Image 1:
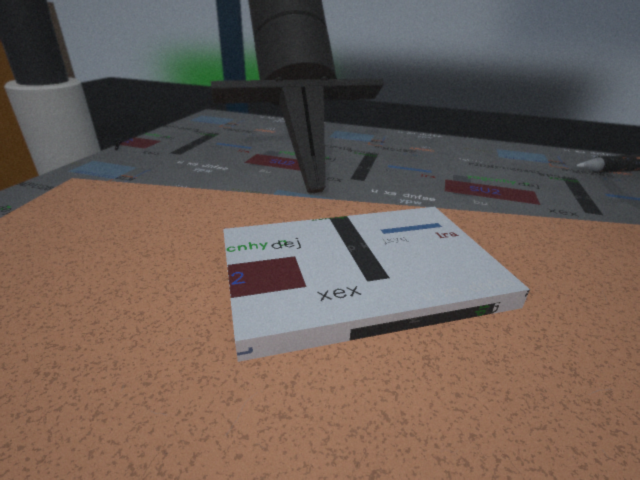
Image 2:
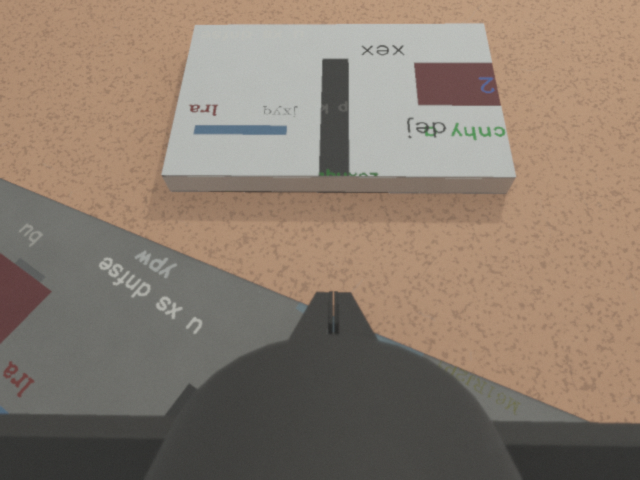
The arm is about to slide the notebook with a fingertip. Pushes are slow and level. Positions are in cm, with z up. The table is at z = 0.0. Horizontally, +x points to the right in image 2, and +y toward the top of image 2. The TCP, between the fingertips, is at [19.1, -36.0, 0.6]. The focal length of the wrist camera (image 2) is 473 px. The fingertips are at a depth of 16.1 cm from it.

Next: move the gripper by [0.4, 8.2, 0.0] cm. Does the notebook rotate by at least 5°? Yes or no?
No

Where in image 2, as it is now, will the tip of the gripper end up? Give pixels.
[341, 120]

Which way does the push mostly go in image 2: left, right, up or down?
up

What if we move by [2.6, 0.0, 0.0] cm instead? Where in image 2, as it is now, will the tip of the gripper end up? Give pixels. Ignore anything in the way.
[411, 303]

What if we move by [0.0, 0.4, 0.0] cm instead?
[333, 292]

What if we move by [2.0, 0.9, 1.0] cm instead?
[394, 266]
